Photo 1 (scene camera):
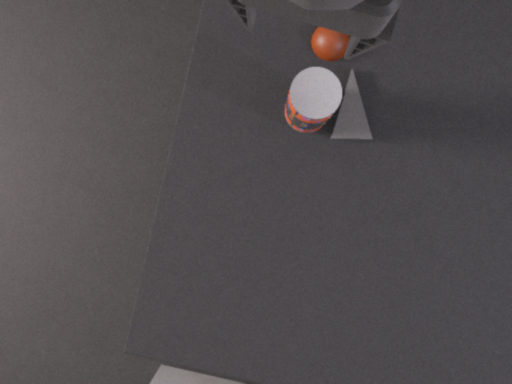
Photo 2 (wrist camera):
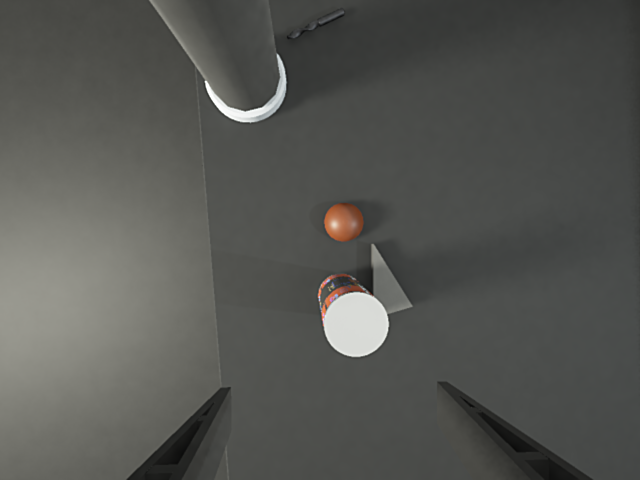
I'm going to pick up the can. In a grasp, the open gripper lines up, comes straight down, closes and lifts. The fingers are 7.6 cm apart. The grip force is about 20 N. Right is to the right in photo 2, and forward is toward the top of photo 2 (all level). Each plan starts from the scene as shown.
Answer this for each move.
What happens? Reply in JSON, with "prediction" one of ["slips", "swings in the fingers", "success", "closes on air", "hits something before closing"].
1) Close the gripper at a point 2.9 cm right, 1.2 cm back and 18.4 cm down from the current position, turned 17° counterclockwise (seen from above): {"prediction": "success"}
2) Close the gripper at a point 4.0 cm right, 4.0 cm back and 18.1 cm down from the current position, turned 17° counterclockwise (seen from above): {"prediction": "slips"}
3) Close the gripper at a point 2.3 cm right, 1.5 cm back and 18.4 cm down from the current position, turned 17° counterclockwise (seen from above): {"prediction": "success"}
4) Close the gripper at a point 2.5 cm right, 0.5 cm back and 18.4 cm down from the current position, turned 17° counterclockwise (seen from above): {"prediction": "success"}
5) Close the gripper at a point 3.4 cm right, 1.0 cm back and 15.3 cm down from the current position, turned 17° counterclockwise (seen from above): {"prediction": "closes on air"}
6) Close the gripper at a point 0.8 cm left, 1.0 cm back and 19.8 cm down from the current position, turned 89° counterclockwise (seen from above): {"prediction": "closes on air"}
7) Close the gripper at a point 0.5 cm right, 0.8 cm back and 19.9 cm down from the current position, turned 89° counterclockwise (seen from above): {"prediction": "slips"}
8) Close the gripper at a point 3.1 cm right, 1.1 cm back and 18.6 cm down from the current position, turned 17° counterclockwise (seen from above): {"prediction": "success"}
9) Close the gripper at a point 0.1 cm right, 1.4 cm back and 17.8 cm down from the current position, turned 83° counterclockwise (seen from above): {"prediction": "slips"}
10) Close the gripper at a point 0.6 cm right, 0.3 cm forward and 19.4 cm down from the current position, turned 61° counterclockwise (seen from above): {"prediction": "slips"}
